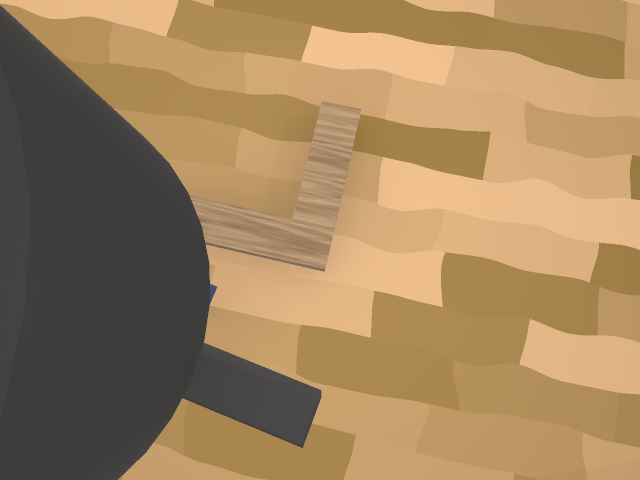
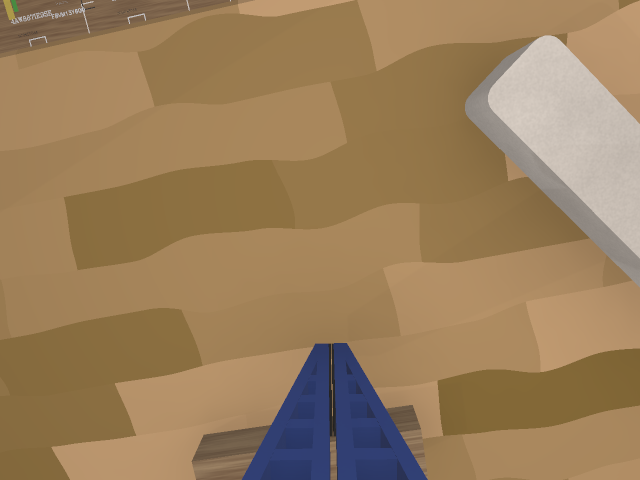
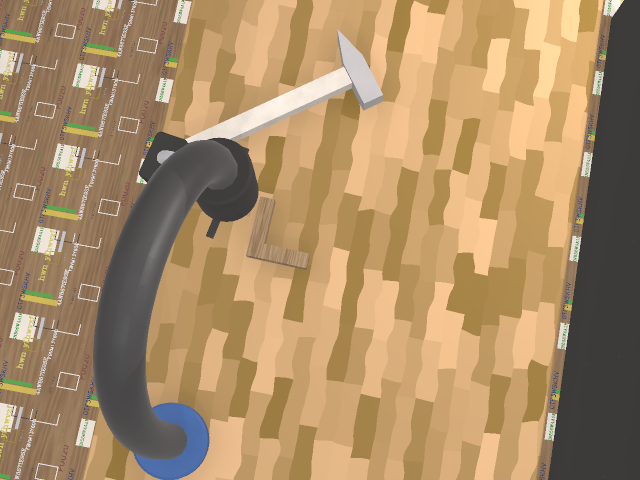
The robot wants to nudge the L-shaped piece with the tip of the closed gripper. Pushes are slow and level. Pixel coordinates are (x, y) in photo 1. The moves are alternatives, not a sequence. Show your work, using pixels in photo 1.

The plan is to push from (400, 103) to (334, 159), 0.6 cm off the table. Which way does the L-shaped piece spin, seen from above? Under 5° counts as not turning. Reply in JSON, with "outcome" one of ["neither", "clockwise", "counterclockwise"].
Center of mass: (282, 204)
Looking along the push, its line passes 0.1 cm right of the center of mass.
The fingertip meets that side 54° from head-on, so it slides along it, and the force ends up right of the center of mass.
That turns it counterclockwise.
Answer: {"outcome": "counterclockwise"}

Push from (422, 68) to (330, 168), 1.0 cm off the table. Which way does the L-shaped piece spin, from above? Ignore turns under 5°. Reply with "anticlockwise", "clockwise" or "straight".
Center of mass: (282, 204)
Looking along the push, its line passes 0.6 cm left of the center of mass.
The fingertip meets that side 61° from head-on, so it slides along it, and the force ends up right of the center of mass.
That turns it counterclockwise.
Answer: anticlockwise
